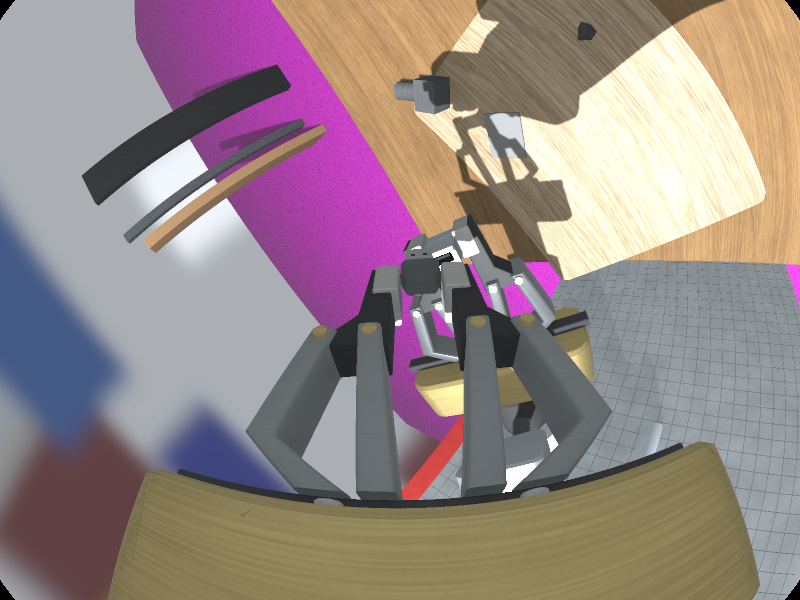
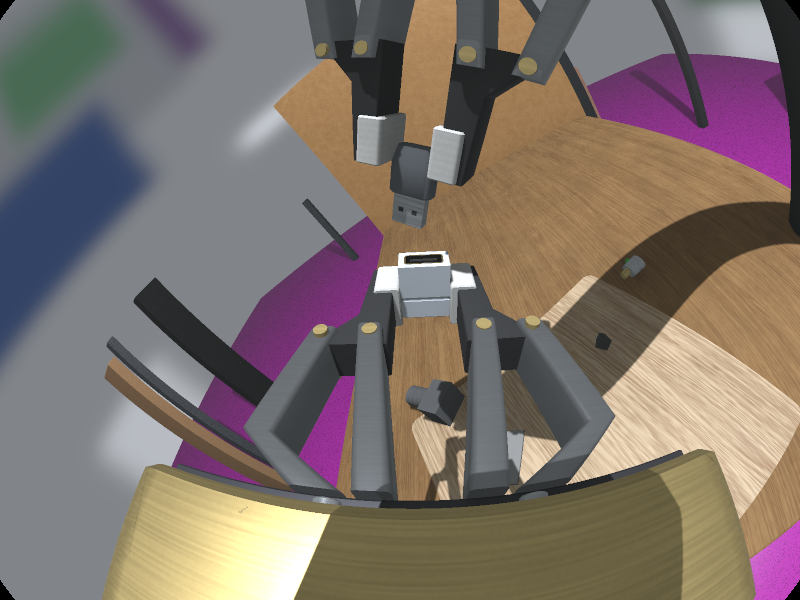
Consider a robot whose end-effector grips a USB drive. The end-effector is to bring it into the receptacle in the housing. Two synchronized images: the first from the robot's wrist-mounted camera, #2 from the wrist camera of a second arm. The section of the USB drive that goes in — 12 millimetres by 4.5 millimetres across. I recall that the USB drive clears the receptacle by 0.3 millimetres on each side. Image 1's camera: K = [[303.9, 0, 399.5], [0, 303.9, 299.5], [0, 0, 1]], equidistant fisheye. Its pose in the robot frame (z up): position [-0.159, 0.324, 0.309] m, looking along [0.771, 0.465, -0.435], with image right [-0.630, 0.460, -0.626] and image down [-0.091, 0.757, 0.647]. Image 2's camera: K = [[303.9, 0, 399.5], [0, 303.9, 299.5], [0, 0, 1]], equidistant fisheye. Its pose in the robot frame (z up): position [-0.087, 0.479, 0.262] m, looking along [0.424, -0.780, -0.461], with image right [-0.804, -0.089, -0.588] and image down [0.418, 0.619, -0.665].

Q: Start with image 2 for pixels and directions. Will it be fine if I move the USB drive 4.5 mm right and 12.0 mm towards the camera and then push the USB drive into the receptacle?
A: Not yet. Swing the USB drive's back end 10° left and 5° away from the camera, pivoting on its tip. Turn it 25° counterclockwise, as seen from its back end. Then make that move, and slide it straight in.
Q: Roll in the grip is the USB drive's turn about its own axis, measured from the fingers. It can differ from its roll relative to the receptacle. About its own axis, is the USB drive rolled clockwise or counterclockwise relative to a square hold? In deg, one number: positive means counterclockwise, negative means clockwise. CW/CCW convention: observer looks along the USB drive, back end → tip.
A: 0
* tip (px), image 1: [418, 252]
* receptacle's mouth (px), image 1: [441, 260]
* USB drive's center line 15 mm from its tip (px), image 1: [420, 269]
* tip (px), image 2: [408, 222]
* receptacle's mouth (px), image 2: [423, 259]
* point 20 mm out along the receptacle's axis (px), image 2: [420, 205]
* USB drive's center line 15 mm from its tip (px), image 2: [412, 185]
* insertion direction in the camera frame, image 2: [0.09, 0.78, 0.61]
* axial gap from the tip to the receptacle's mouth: 9.0 mm
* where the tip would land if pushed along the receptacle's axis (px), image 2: [410, 243]
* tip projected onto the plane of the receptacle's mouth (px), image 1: [421, 244]
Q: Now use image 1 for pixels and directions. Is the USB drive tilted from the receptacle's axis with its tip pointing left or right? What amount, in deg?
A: left, 11°
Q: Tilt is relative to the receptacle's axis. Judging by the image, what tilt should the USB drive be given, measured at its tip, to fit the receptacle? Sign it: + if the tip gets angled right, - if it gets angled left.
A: 11°
